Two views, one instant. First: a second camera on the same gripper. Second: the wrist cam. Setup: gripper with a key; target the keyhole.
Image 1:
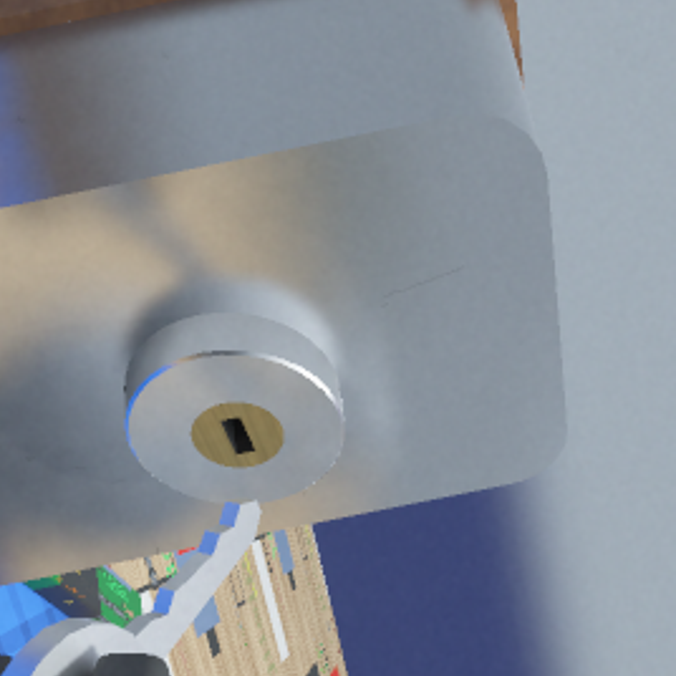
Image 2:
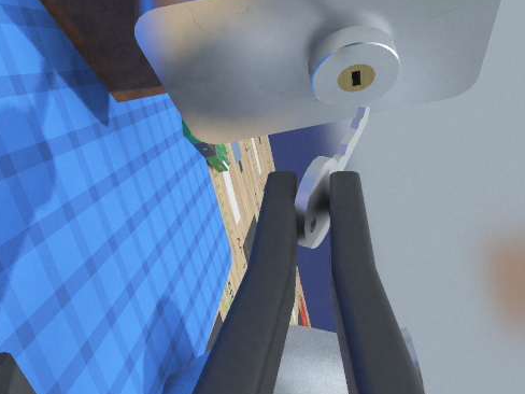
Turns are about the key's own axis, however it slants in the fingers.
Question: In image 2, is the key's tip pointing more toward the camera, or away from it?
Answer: Away
